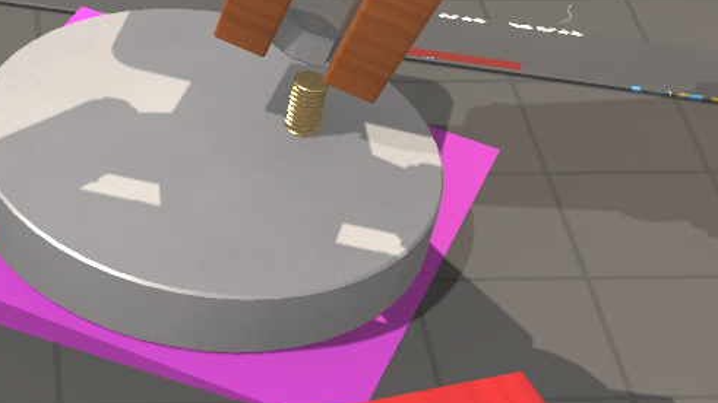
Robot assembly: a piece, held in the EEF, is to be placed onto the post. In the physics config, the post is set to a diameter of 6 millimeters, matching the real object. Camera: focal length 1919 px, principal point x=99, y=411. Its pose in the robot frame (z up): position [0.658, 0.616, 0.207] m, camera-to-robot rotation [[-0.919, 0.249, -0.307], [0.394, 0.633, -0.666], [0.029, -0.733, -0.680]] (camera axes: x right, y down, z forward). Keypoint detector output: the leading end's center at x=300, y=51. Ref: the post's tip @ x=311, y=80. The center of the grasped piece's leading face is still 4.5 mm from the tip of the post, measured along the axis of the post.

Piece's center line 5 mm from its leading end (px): x=312, y=23
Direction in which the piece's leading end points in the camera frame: [-0.35, 0.79, 0.50]
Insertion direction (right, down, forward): [-0.10, 0.71, 0.70]
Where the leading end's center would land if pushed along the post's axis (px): x=295, y=74
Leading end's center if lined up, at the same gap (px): x=316, y=57
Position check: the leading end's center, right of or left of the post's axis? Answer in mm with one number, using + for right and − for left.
-2.8
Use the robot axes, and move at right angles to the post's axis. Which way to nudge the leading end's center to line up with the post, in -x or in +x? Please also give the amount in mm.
1.9 mm -x
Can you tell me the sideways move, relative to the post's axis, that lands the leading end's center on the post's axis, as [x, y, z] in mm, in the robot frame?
[-1.9, 2.2, -0.2]
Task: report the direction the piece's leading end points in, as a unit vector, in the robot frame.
[0.36, 0.02, -0.93]
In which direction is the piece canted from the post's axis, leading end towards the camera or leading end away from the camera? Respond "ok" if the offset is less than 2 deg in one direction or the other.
Towards
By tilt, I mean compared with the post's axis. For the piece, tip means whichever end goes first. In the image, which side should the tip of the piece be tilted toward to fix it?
Right
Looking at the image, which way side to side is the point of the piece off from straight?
Left
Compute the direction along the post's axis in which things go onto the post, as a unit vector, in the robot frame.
[0.06, -0.06, -1.00]
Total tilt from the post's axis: 19 deg
